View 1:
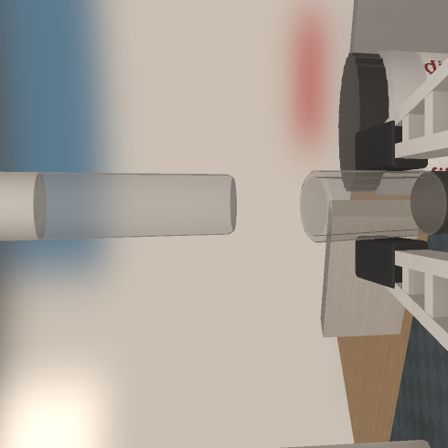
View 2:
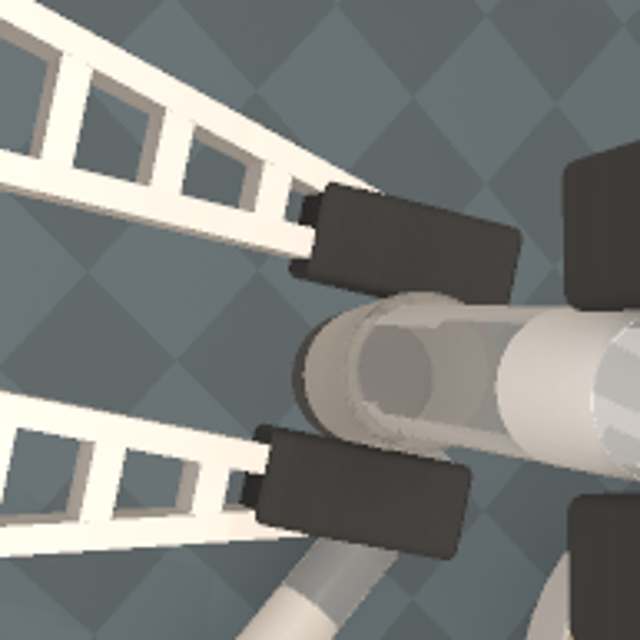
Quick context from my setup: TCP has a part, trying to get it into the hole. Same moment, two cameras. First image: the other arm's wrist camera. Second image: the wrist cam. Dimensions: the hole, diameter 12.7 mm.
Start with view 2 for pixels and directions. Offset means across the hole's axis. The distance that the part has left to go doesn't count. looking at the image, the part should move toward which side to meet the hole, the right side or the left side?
the right side
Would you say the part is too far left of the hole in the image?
Yes
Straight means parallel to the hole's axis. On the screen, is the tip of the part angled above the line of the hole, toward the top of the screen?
Yes
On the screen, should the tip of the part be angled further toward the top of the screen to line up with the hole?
No
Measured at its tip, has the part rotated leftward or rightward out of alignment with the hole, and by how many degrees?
Leftward, 10°
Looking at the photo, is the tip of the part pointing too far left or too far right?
It's pointing too far left.
